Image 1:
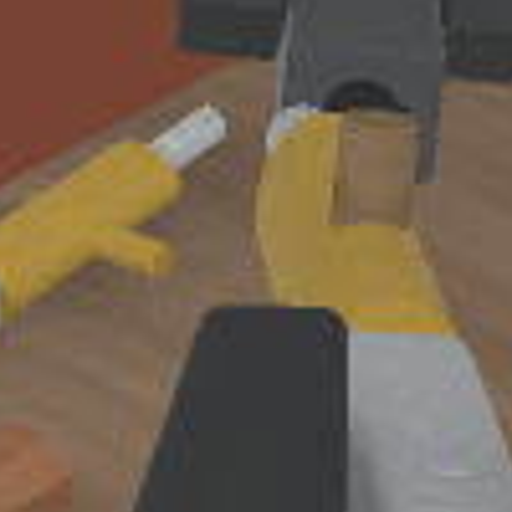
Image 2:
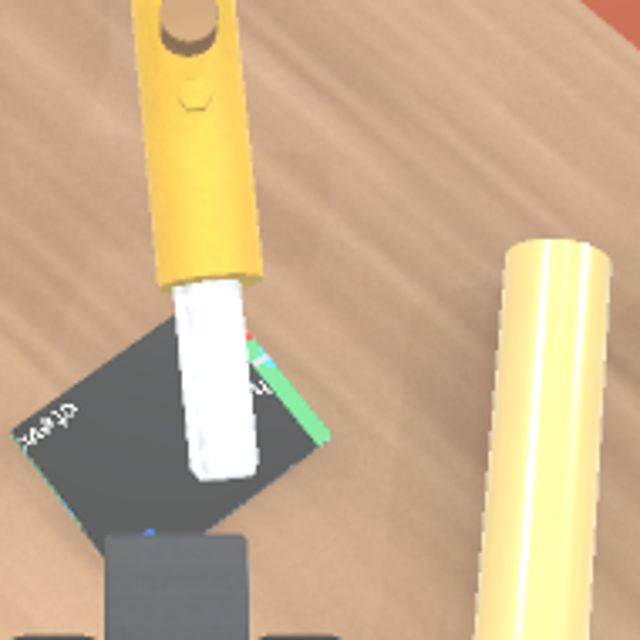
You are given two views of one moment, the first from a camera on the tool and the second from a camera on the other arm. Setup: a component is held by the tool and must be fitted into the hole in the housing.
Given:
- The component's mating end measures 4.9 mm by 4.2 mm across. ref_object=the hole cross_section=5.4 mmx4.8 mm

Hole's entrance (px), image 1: (360, 114)
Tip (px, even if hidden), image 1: (299, 134)
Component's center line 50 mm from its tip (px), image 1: (405, 448)
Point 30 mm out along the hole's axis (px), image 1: (369, 318)
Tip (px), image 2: (230, 477)
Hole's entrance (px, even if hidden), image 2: (176, 539)
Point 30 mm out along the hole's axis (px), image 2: (175, 130)
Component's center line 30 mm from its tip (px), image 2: (189, 68)
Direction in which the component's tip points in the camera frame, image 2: [0.10, 0.97, -0.21]
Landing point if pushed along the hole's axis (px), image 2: (231, 539)
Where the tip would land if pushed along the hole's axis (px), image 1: (299, 108)

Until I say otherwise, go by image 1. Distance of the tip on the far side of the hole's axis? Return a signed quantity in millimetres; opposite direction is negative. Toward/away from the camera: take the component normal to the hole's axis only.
-0.5

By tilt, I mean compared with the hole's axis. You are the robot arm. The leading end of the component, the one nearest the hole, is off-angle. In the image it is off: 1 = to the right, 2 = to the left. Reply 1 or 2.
2

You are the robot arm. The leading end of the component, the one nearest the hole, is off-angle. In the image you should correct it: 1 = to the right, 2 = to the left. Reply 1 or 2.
1

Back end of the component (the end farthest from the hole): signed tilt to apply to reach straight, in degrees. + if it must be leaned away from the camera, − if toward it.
4°

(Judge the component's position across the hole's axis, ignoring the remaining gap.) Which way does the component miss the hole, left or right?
left
